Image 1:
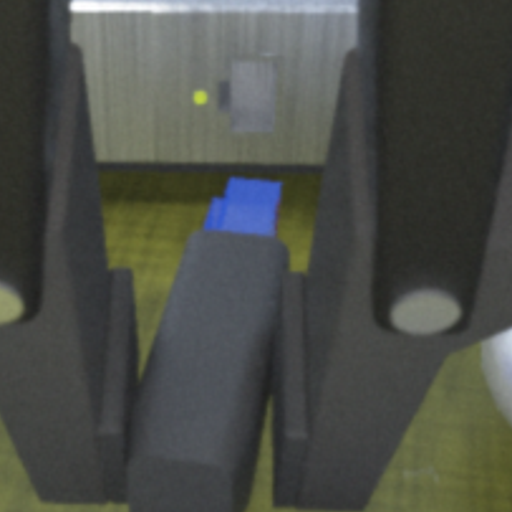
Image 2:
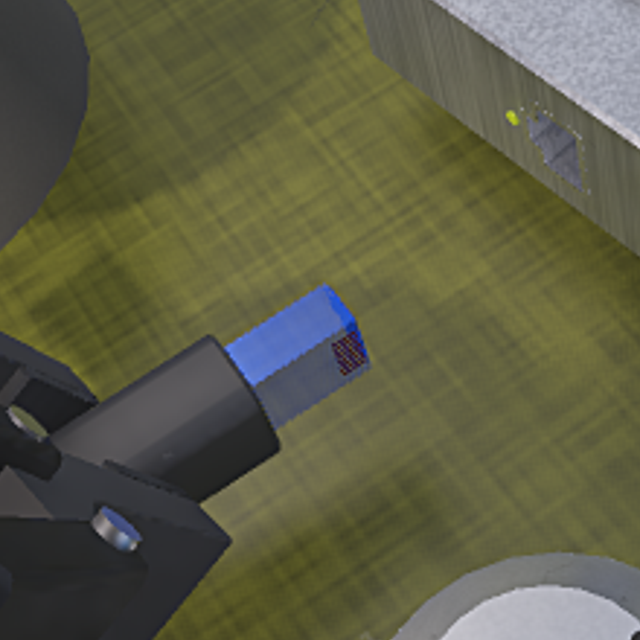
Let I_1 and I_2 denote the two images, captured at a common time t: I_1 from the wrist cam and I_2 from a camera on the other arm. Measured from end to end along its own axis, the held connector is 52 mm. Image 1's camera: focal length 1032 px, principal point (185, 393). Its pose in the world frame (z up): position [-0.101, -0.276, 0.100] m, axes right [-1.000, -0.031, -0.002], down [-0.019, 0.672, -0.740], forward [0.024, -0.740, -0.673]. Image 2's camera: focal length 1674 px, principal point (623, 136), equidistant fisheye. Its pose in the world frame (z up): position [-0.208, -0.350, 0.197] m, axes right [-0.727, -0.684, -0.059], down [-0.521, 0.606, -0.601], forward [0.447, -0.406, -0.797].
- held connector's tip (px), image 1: (253, 217)
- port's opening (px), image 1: (253, 97)
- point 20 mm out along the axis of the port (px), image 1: (256, 161)
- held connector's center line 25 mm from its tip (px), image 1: (224, 331)
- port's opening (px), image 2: (559, 151)
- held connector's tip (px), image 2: (350, 325)
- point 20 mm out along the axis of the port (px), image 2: (448, 248)
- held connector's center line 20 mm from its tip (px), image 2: (213, 413)
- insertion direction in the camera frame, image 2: [0.68, -0.61, 0.41]
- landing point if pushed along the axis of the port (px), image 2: (555, 145)
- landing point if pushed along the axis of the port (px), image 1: (249, 94)
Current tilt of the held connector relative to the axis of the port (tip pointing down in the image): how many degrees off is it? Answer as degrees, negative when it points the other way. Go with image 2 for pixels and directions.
8
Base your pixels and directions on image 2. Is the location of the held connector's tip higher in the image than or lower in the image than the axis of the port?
higher
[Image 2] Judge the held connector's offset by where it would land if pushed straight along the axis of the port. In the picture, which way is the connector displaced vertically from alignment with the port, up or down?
Up
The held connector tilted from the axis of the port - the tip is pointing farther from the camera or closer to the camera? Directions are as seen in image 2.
closer
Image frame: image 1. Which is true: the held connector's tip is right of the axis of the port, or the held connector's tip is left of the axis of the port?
left
